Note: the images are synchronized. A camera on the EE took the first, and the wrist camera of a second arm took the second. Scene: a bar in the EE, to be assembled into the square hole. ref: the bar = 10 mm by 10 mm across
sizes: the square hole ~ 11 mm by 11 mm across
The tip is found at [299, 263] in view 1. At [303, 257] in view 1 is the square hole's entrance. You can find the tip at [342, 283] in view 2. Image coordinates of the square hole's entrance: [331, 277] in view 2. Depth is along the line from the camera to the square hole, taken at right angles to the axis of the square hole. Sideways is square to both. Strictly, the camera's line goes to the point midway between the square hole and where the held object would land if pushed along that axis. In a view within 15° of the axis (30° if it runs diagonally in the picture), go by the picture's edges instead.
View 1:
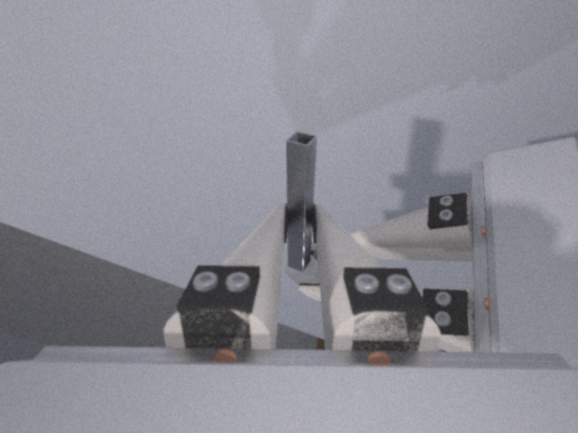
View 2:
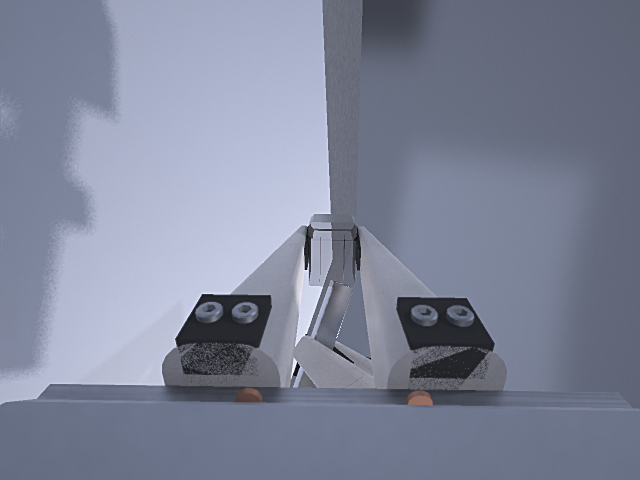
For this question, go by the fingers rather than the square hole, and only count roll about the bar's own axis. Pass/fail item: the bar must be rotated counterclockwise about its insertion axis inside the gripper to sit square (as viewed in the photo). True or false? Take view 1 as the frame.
True

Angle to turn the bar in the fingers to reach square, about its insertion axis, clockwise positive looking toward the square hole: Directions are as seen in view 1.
-25°

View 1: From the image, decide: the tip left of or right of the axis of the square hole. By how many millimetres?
Left, 4.0 mm

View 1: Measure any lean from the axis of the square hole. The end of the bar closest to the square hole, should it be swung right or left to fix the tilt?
It should be swung right.

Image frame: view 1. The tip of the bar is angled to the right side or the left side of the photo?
It is angled to the left side.

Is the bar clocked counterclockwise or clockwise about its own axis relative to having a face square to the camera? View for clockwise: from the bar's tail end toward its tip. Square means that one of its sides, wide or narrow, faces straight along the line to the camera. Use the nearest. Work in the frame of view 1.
Clockwise

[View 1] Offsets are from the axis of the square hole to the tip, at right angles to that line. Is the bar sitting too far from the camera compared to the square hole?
No

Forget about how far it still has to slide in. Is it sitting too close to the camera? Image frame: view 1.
Yes
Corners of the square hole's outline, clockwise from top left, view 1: [298, 249], [314, 249], [310, 267], [293, 265]
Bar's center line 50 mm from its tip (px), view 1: [300, 192]
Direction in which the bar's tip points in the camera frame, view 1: [-0.01, 0.77, 0.64]
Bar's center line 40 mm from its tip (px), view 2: [313, 366]
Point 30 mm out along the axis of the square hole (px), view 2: [330, 334]
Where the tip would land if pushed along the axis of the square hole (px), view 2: [342, 277]
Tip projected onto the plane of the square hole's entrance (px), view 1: [301, 265]

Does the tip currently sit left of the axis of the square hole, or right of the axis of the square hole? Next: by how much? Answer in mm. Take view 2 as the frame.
Right, 4.9 mm

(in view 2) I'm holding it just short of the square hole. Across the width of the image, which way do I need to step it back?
To the left.

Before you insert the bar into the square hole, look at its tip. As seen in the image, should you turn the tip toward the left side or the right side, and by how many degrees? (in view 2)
The left side, 18 degrees
